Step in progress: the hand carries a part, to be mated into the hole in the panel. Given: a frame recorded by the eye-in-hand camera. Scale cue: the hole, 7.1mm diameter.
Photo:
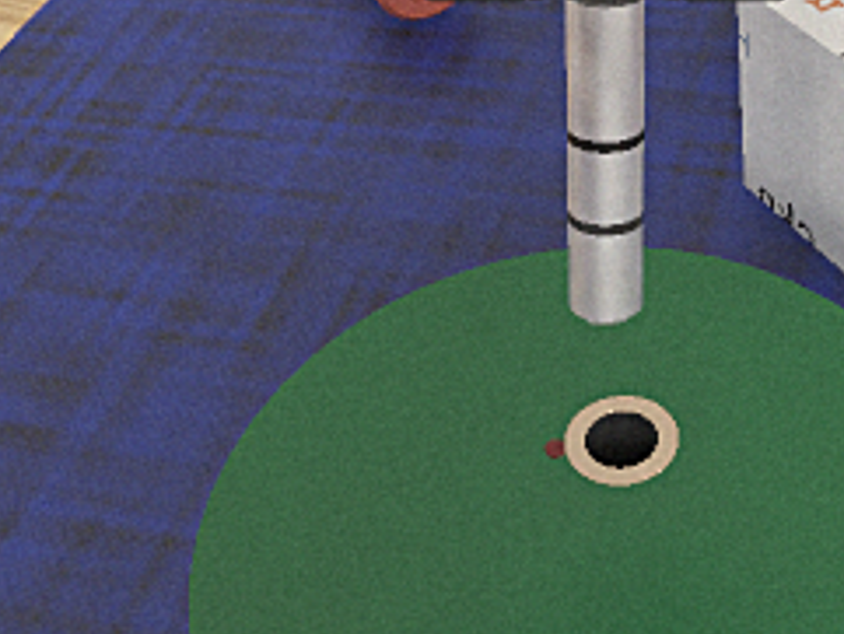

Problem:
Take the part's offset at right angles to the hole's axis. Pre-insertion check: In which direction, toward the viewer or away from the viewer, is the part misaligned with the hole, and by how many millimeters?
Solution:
Toward the viewer, 4.4 mm
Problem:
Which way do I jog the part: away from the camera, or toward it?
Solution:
away
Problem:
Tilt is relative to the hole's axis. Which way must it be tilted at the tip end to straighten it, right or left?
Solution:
right
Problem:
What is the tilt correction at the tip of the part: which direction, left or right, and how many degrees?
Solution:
Right, 5°
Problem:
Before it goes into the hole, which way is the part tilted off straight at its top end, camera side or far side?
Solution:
Far side
